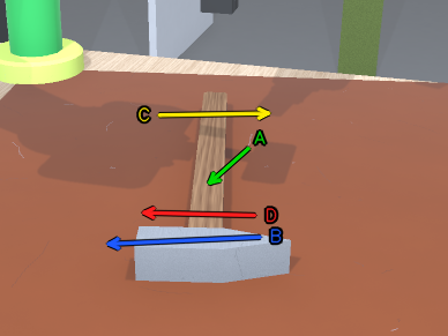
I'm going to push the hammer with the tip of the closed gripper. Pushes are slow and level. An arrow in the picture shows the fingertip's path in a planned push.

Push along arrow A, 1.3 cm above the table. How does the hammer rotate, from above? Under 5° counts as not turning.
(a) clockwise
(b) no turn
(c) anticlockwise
c
